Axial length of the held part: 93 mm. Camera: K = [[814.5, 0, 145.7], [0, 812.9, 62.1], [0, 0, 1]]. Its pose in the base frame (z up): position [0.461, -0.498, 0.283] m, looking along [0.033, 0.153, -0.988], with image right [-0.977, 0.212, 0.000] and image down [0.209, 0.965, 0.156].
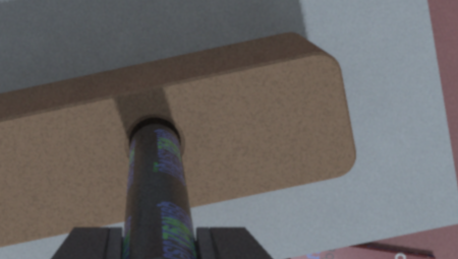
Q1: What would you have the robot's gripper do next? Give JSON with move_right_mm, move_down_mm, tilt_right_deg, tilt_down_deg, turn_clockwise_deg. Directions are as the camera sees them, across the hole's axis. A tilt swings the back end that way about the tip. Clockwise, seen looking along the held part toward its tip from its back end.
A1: {"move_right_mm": 0.0, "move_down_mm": -0.1, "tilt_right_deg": 0, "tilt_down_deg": 0, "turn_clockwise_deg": 0}
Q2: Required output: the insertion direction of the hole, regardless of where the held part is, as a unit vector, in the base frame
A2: [0.00, 0.00, -1.00]
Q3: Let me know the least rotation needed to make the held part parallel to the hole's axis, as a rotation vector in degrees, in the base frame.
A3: [0, 0, 0]
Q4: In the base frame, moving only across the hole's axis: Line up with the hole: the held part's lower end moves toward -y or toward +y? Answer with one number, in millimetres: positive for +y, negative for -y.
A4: -0.1
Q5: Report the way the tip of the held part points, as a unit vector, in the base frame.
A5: [0.00, 0.00, -1.00]
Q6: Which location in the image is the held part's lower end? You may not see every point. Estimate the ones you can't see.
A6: (155, 147)
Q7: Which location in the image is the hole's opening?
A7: (154, 143)
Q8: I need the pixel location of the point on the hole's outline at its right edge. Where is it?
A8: (181, 143)
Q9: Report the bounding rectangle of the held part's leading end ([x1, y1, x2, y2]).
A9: [134, 127, 175, 167]
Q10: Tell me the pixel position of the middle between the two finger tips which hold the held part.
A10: (159, 246)
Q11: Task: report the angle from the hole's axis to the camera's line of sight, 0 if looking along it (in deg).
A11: 15°
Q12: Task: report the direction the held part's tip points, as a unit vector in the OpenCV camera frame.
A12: [0.00, -0.16, 0.99]
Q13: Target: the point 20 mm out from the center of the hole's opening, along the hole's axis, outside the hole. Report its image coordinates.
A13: (155, 164)
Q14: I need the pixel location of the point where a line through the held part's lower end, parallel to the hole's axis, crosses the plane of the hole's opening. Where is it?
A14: (155, 144)
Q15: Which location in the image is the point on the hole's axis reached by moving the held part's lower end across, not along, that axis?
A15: (155, 147)
